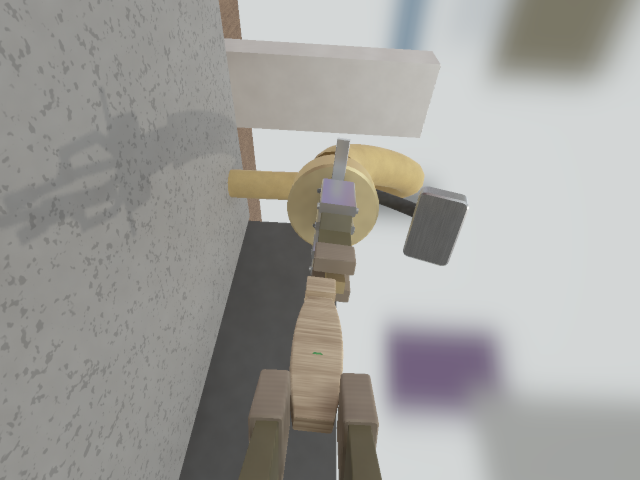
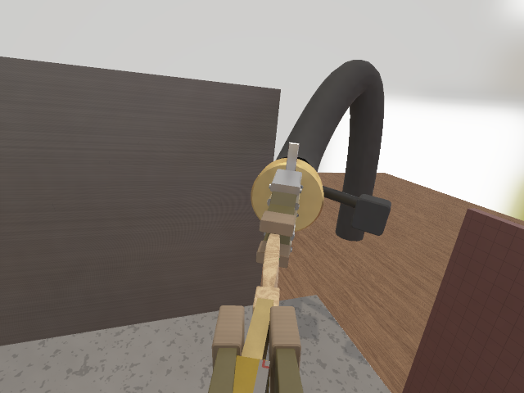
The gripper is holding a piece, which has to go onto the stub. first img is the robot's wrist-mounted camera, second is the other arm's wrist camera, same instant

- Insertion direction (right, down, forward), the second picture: [-0.17, 0.29, -0.94]
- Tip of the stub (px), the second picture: [265, 308]
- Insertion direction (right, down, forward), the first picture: [0.02, -0.30, 0.95]
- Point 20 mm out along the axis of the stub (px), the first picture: [335, 304]
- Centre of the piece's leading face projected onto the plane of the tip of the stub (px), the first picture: [320, 285]
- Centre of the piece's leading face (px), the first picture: [320, 286]
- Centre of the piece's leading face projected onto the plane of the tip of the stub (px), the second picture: [264, 323]
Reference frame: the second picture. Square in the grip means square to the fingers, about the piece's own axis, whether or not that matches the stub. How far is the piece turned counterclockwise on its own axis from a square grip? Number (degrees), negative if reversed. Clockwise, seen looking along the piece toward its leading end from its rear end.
-4
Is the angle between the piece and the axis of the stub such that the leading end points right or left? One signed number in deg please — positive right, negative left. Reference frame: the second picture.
4
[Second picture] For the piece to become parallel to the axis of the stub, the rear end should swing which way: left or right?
Right
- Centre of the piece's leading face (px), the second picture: [265, 321]
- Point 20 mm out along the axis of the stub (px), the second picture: [271, 283]
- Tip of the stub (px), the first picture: [334, 287]
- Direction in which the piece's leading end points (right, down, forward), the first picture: [0.03, -0.37, 0.93]
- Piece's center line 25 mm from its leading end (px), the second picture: [268, 288]
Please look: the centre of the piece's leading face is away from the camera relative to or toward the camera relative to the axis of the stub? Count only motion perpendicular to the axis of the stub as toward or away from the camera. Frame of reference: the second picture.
Away
